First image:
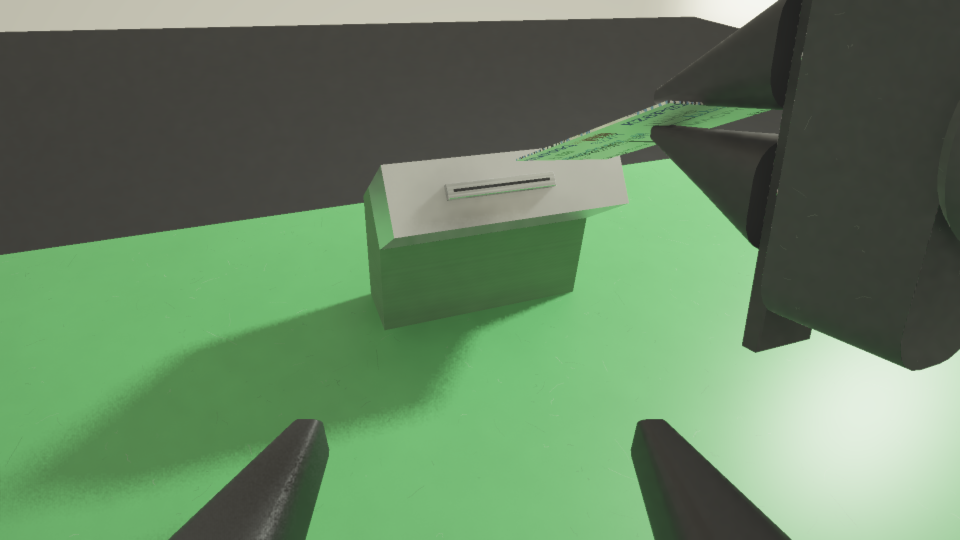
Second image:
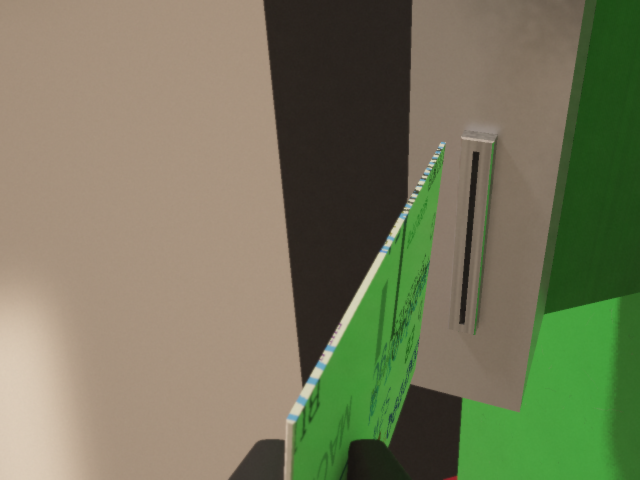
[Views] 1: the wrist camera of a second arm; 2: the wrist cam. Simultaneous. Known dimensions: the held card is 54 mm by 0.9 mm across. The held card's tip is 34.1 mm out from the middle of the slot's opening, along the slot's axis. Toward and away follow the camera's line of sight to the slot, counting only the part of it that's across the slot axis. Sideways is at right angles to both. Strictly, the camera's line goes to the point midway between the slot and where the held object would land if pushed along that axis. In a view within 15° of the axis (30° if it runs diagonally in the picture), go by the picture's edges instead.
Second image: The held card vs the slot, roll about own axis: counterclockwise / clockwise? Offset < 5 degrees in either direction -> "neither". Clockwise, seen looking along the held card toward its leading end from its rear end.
neither
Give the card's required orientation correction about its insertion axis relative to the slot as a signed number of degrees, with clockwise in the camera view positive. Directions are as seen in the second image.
-3°
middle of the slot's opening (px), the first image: (503, 184)
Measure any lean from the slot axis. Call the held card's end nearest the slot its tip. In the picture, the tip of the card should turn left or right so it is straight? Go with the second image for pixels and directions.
right
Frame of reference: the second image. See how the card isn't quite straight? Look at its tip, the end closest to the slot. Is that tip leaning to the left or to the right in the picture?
Left
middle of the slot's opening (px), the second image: (468, 245)
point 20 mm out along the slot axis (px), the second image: (448, 291)
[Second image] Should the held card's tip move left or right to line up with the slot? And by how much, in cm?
right, 0.68 cm
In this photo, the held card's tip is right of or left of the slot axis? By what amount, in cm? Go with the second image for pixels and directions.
left, 0.68 cm
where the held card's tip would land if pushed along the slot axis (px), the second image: (465, 184)
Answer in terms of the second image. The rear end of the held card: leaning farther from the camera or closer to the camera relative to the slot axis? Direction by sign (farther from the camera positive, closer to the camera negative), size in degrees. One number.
-10
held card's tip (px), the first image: (563, 159)
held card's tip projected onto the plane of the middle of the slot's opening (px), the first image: (533, 177)
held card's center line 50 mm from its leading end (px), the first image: (643, 132)
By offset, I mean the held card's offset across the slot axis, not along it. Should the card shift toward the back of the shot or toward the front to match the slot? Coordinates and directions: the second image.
Toward the back
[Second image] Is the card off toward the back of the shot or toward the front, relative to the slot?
Toward the front
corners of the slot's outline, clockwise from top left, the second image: (472, 154), (479, 155), (464, 323), (459, 321)
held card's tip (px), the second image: (427, 263)
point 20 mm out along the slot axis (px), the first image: (518, 174)
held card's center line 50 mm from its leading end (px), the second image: (366, 410)
